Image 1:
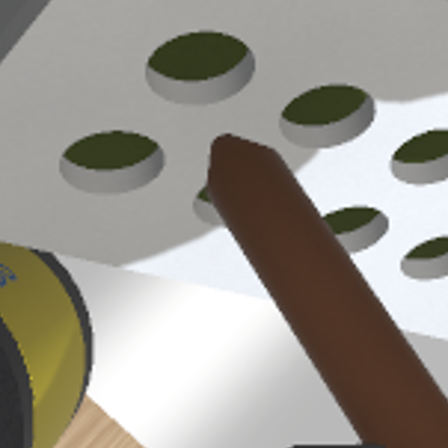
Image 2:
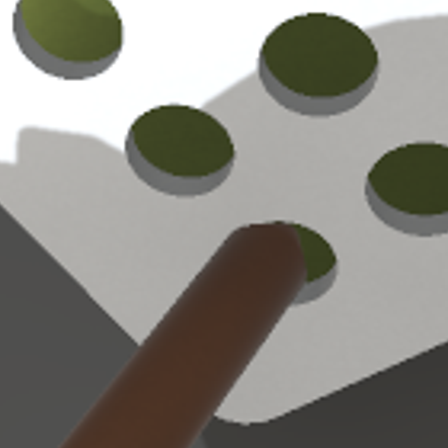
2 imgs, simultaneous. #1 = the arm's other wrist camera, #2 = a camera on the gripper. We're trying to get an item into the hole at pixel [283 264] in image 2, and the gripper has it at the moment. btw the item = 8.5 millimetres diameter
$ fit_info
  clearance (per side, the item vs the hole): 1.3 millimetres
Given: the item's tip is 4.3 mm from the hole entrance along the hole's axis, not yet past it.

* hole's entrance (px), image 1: [201, 69]
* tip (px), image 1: [222, 143]
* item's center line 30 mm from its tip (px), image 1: [363, 357]
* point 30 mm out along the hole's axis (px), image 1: [249, 318]
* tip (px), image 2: [285, 234]
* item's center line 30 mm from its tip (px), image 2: [142, 424]
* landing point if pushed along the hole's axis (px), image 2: [289, 209]
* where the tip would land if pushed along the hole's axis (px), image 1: [216, 112]
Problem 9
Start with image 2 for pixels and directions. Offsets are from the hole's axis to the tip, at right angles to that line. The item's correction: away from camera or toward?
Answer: Away from the camera.
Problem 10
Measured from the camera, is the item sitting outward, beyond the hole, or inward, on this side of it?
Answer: Inward
